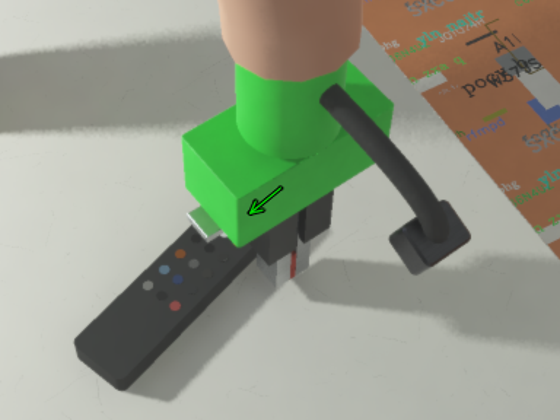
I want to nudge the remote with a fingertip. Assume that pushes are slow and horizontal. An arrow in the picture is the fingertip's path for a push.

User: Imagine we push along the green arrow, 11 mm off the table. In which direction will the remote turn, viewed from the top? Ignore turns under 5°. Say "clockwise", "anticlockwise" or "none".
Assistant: none
